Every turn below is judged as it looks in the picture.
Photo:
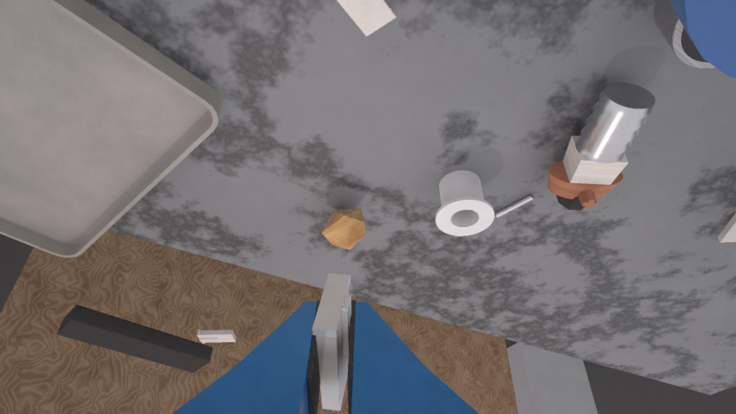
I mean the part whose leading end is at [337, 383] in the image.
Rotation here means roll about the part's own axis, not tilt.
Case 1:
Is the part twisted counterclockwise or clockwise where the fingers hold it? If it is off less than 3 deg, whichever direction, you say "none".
clockwise
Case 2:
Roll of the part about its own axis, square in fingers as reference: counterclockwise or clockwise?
clockwise
